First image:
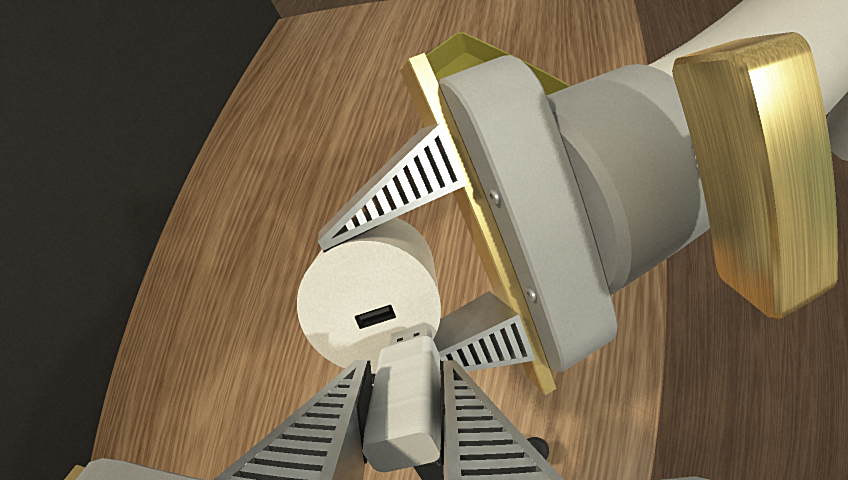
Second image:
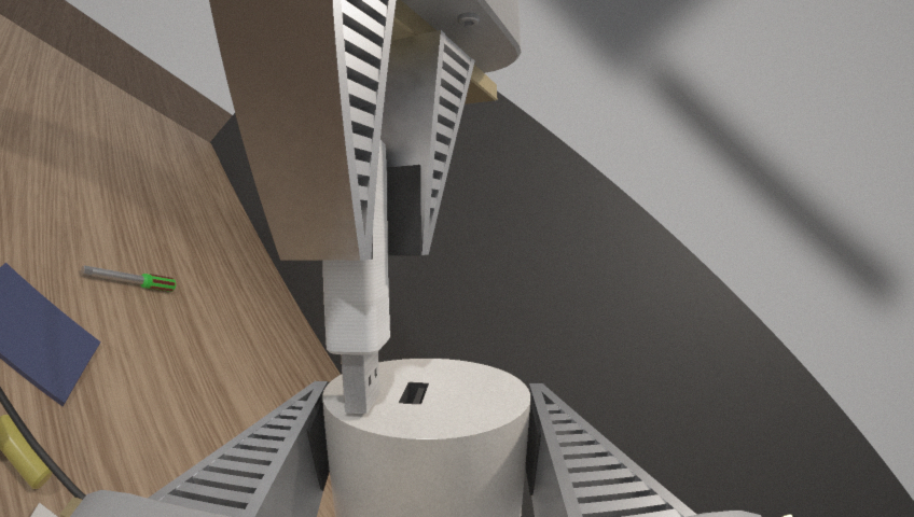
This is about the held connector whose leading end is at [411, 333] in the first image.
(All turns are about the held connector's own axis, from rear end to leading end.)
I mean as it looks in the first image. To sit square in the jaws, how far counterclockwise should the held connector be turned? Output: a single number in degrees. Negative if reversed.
-20
